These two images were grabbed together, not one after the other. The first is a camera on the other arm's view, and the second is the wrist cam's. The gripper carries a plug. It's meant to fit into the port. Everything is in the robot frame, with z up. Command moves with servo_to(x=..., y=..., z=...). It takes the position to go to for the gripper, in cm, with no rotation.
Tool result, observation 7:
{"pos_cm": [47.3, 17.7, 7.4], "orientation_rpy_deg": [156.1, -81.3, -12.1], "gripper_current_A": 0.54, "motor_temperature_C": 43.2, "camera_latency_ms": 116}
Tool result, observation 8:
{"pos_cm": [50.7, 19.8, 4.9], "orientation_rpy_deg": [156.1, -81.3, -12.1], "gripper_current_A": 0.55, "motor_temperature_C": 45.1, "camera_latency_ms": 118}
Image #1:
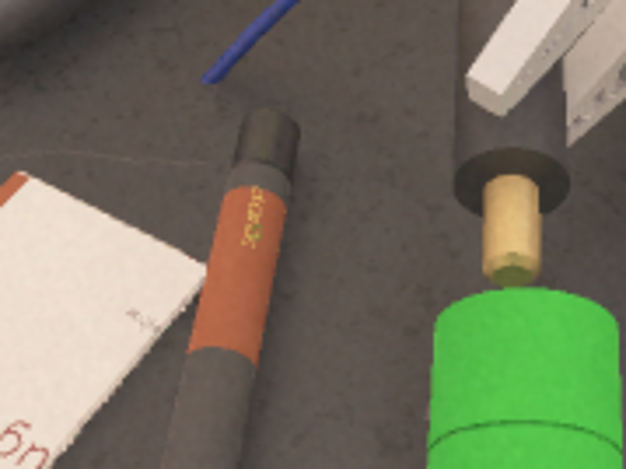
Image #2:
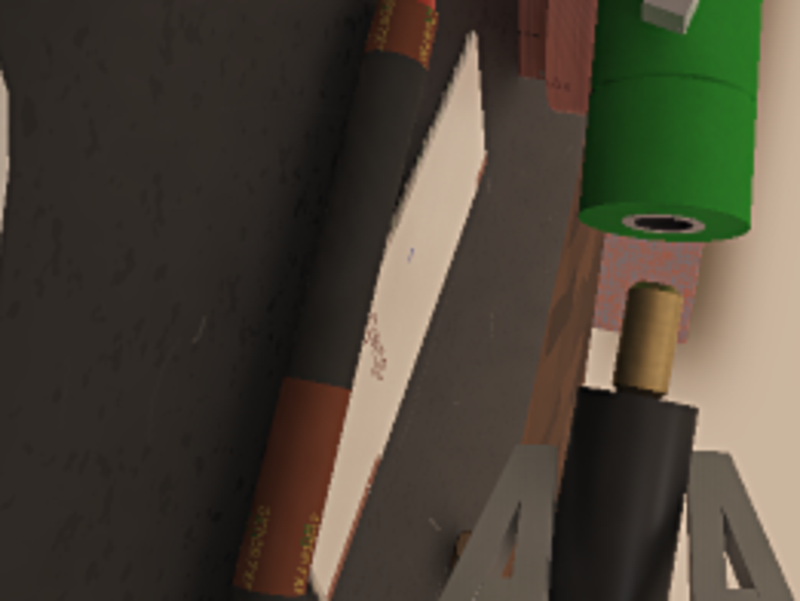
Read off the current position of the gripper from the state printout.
[50.7, 19.8, 4.9]
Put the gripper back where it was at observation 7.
servo_to(x=47.3, y=17.7, z=7.4)
